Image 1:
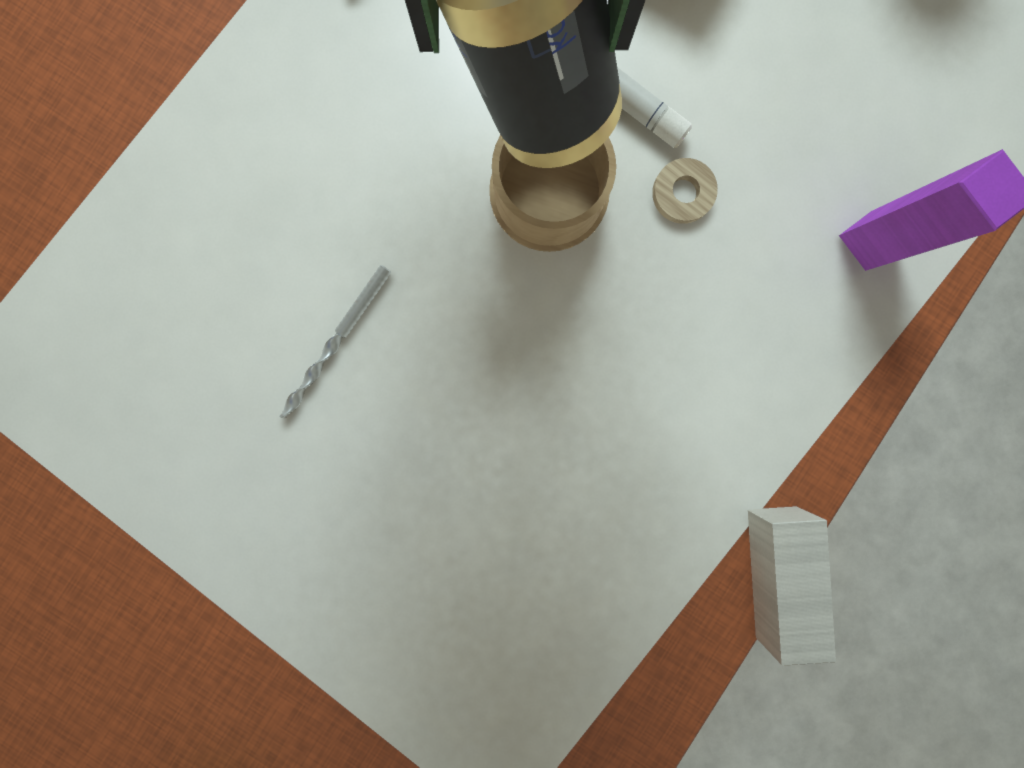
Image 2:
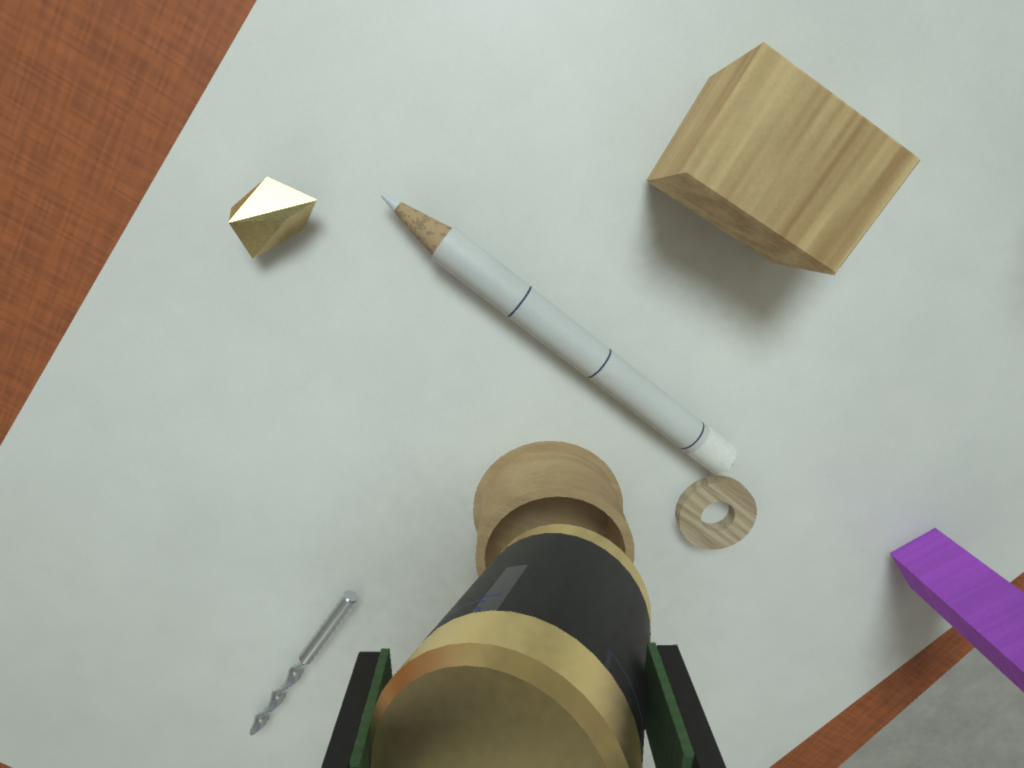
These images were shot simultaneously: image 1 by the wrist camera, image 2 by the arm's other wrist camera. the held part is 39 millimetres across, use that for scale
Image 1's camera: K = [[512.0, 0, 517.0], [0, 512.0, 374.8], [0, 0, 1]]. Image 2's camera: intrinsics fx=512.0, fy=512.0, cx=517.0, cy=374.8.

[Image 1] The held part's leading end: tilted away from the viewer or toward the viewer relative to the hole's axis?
toward

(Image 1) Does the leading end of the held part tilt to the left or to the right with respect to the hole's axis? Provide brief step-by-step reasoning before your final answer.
Leading end at (561, 119)
30 mm back along its center line: (535, 37)
If it were straight, that would be at (571, 60)
The difference has a component of 40.0 px to the left
At about 3.79 px/mm, that's 40.0 / 3.79 = 10.6 mm
Its back end leans asin(10.6 / 30) = 21° that way, so its leading end points to the right
So: right

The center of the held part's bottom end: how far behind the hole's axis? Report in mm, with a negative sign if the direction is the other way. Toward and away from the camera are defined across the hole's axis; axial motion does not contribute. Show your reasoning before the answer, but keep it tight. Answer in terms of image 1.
Image 1: leading end at (561, 119), hole at (554, 166)
Image 2: leading end at (567, 602), hole at (555, 558)
Let g be the gap along the axis, d the offset away from image 1's camera, and s the offset to the right in image 1
s ≈ -0.5 mm
In image 1 it looks 14.1 mm out along the axis: 0.39 g + 0.92 d = 14.1
In image 2 it looks 10.1 mm out along the axis: 0.62 g - 0.74 d + 0.26 s = 10.1
Solving: g = 23.1 mm, d = 5.5 mm
So: 5.5
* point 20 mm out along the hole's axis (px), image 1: (558, 141)
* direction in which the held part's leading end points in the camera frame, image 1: [0.30, 0.27, 0.91]
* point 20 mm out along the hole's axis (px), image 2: (563, 610)
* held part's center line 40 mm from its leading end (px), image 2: (521, 713)
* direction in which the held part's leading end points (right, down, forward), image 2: [0.28, -0.03, 0.96]
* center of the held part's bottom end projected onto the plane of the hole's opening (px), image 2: (557, 542)
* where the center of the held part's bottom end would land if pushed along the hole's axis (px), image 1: (555, 151)
